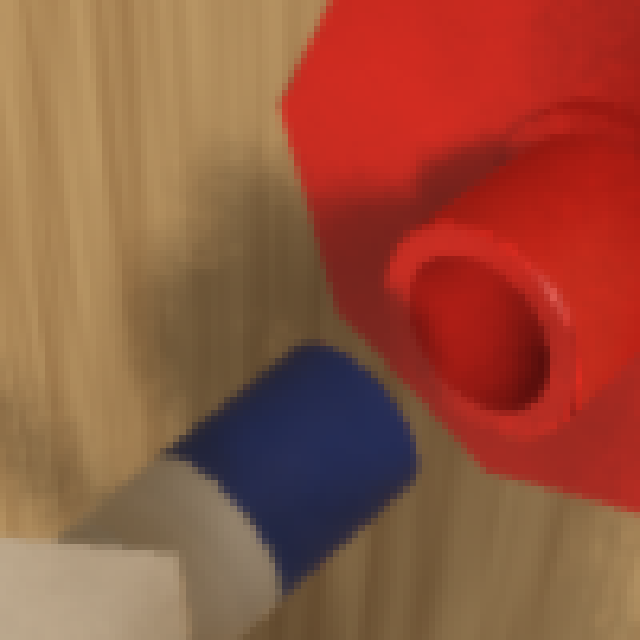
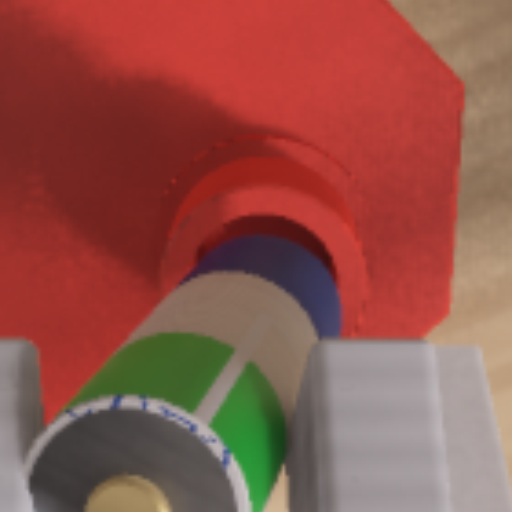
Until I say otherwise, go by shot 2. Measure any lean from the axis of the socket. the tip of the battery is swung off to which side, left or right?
right
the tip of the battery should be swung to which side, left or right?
left
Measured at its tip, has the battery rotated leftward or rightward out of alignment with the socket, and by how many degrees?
Rightward, 8.5°
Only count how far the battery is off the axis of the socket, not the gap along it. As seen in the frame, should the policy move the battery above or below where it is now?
Below
